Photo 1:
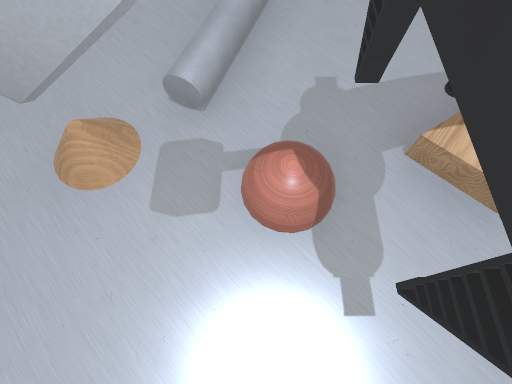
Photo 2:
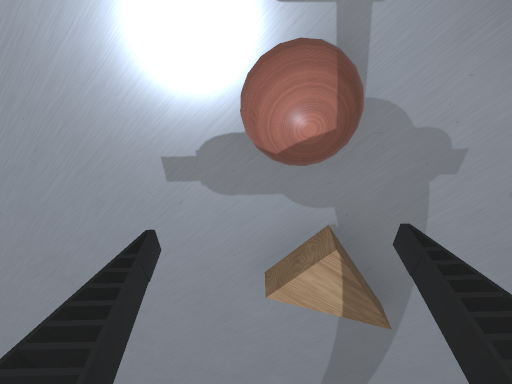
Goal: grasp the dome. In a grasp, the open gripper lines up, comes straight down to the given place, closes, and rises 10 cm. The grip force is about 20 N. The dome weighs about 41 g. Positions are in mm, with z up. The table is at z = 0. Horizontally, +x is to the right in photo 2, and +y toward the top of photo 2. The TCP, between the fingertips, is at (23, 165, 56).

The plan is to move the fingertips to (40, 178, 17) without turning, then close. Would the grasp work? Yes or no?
No

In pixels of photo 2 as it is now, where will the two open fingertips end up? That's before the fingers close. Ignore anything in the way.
(205, 171) and (404, 166)
